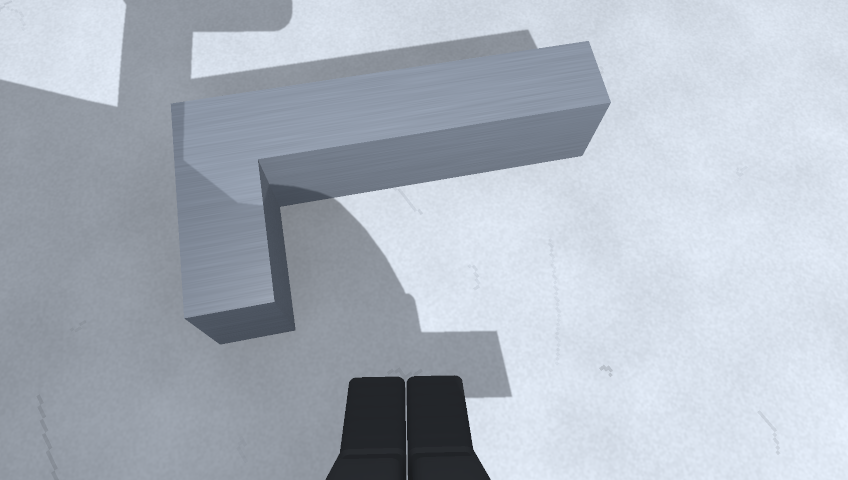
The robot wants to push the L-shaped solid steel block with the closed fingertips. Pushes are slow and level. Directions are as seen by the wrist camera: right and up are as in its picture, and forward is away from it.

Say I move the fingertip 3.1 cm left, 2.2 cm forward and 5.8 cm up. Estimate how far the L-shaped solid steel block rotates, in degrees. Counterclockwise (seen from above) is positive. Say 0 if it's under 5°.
-26

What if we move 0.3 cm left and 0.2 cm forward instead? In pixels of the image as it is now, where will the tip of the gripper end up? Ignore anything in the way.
[386, 421]
